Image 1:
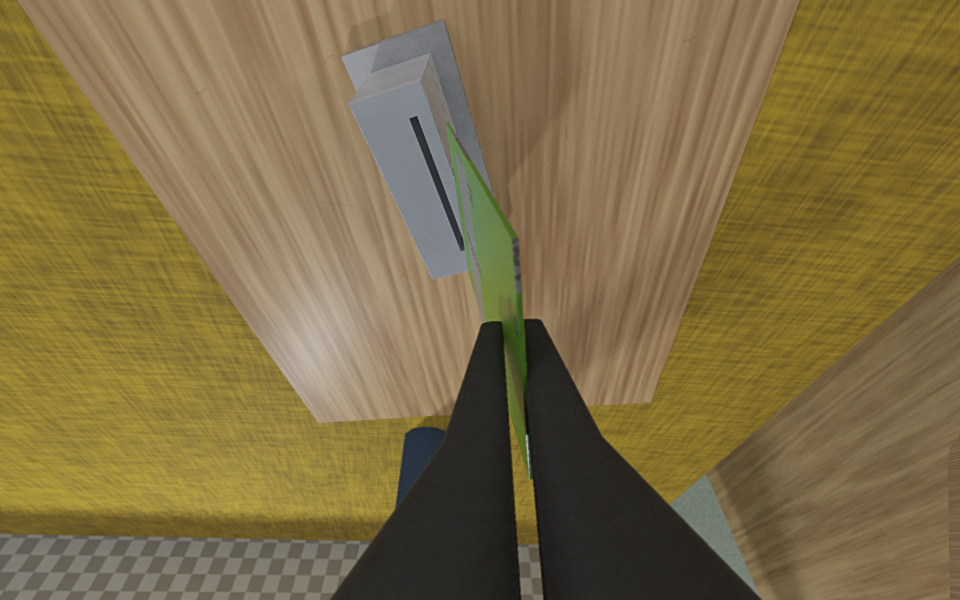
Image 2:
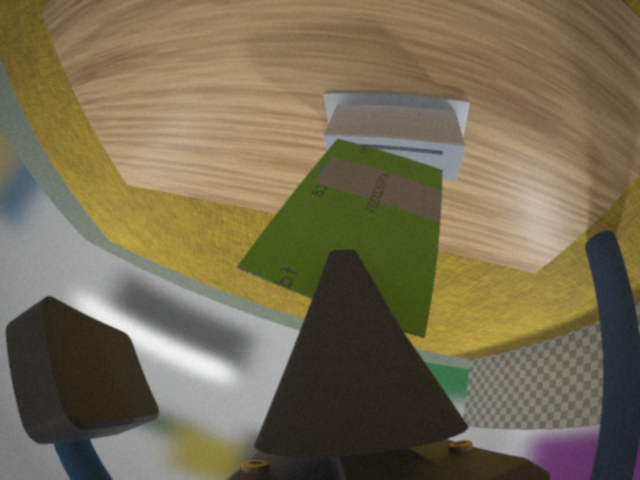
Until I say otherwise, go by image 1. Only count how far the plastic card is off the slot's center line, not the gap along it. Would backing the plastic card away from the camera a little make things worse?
No

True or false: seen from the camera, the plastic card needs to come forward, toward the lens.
False

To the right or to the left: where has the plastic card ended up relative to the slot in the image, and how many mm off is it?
To the right, 6.8 mm

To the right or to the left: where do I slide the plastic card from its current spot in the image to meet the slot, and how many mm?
To the left, 6.8 mm

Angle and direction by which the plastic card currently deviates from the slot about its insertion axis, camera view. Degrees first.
10.2° clockwise

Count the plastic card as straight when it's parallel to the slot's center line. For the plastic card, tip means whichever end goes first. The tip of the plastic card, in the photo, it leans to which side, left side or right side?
left

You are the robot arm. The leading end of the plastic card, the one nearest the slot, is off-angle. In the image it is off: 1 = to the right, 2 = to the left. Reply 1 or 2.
2

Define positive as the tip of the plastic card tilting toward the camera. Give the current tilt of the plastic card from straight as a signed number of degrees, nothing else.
-10.2
